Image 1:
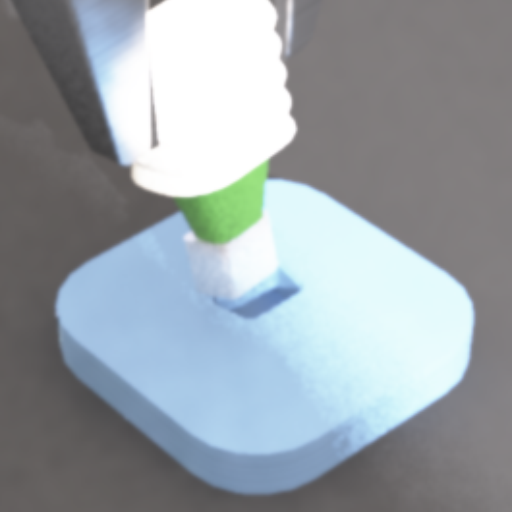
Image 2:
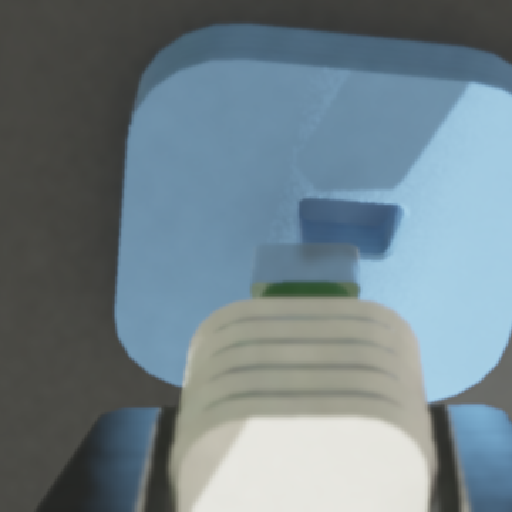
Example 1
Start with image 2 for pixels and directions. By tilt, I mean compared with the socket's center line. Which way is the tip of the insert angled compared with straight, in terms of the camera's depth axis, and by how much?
Away from the camera, 12.0°

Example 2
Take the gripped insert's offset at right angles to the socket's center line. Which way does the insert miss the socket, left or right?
left

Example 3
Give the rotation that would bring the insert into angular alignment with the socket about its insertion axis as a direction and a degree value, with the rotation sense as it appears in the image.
clockwise 6.7 deg

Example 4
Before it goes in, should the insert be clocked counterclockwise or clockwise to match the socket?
clockwise

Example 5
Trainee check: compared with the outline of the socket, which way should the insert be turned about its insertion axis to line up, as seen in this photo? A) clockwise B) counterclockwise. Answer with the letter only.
A

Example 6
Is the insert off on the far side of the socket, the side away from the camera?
Yes

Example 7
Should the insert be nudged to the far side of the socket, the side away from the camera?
No

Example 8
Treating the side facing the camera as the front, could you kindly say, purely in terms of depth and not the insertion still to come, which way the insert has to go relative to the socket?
Toward the front
